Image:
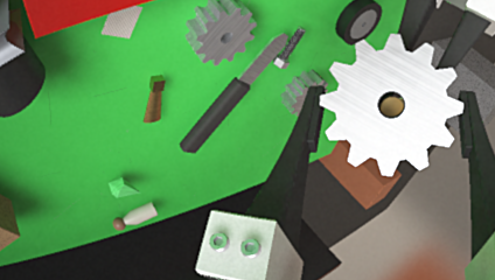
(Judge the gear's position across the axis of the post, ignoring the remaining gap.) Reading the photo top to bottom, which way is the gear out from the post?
Toward the top
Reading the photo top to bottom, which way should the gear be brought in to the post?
Toward the bottom
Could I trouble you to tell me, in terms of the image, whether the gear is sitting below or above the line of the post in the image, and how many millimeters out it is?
Above, 2 mm
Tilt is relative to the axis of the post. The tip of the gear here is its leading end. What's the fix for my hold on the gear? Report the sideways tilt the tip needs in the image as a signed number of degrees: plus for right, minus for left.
6°
